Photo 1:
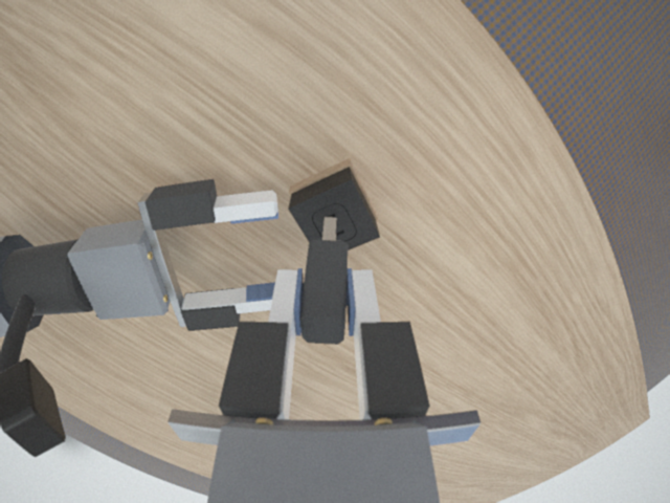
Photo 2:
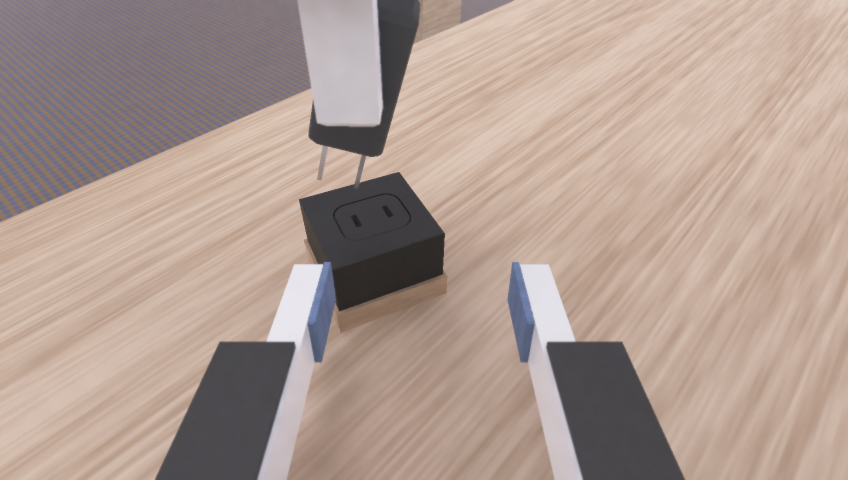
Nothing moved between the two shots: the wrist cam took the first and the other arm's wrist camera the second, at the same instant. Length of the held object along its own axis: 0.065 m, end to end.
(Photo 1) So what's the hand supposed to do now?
Swing the held object's tail end 4 deg right and 16 deg towards the camera, pivoting on its tip. Twist it 27 deg counterclockwise, as seen from its tail end. Move the held object 2 mm right and 10 mm away from the camera. Then guide it straight in.
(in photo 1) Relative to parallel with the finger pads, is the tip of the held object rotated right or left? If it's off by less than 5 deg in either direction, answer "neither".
neither
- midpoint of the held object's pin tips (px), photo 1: (330, 226)
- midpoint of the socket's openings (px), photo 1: (334, 225)
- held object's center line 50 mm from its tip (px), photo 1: (324, 305)
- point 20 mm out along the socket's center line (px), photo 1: (335, 243)
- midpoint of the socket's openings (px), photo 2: (372, 215)
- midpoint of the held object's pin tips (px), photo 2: (338, 179)
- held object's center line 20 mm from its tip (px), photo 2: (348, 133)
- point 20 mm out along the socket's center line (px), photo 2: (368, 173)
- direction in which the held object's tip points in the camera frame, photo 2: [-0.28, 0.64, 0.71]
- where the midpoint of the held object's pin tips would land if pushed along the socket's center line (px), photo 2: (344, 220)
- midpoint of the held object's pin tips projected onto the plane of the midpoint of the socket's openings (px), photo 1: (330, 210)
